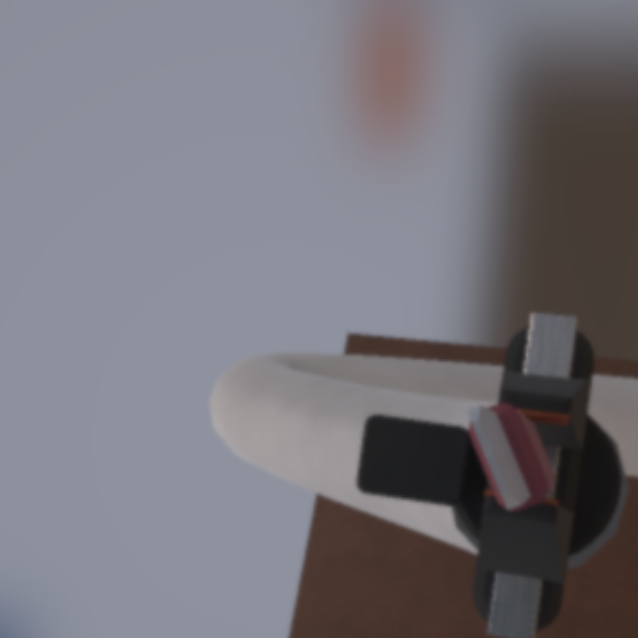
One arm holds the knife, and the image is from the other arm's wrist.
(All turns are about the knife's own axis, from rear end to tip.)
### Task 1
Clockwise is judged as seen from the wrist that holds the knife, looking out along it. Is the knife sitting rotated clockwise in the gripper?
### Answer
yes
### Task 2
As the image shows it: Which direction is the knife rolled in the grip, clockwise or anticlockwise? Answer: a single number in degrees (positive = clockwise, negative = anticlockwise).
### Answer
-30
